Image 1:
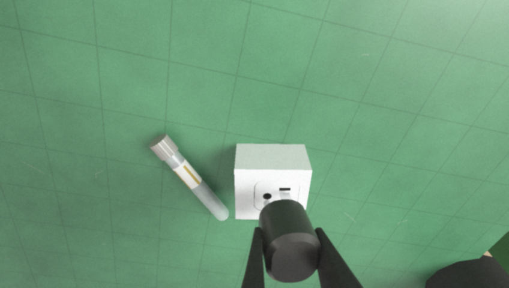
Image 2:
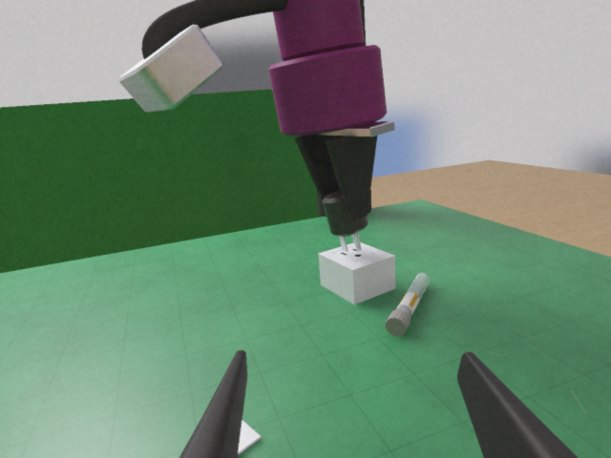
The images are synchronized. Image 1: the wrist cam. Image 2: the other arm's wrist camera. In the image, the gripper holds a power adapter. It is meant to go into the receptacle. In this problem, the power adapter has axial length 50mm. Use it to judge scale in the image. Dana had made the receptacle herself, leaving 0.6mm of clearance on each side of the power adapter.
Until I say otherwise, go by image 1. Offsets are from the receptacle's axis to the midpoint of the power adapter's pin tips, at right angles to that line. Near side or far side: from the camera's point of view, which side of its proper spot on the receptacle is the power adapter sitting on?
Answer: Far side
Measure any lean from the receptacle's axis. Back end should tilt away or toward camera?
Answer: away
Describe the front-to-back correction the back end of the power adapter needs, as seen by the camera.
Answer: Leaning away from the camera
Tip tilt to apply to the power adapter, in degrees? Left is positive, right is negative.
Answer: -7°
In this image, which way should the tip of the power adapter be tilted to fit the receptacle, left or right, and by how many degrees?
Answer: Right, 7 degrees
